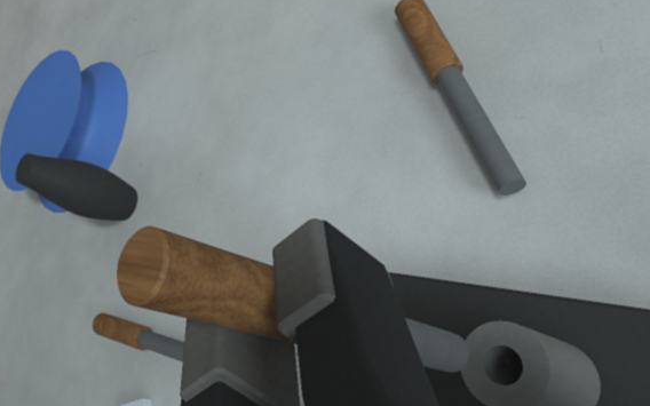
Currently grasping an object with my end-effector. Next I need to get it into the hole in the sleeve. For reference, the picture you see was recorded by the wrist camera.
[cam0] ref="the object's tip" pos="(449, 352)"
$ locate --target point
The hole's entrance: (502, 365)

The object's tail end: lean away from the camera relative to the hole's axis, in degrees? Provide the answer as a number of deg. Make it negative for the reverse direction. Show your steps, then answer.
Tip at (449, 352)
50 mm back along its center line: (277, 303)
If it were straight, that would be at (277, 303)
The difference has a component of 0.0 px towards the camera
At about 5.35 px/mm, that's 0.0 / 5.35 = 0.0 mm
Its tail end leans asin(0.0 / 50) = 0° that way
=> 0

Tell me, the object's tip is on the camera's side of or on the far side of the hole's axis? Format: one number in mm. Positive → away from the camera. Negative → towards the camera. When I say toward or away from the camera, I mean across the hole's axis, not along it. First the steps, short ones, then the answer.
Tip at (449, 352), hole at (502, 365)
Gap along the axis ≈ 14.2 mm
Pushed straight in, it lands at (485, 362)
Its miss has a component of 17.8 px away from the camera
Scale that way ≈ 5.28 px/mm
Offset = 17.8 / 5.28 = 3.4 mm
=> 3.4
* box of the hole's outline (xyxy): [483, 345, 522, 385]
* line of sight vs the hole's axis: 24°
